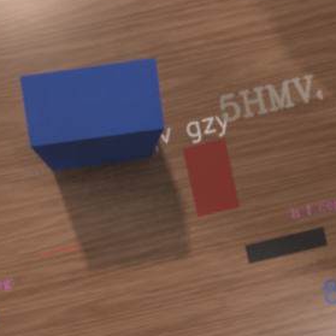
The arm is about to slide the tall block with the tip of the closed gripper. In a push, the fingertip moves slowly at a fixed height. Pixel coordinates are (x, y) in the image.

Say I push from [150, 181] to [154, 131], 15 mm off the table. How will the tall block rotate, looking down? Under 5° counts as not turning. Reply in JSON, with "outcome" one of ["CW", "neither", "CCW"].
{"outcome": "CCW"}
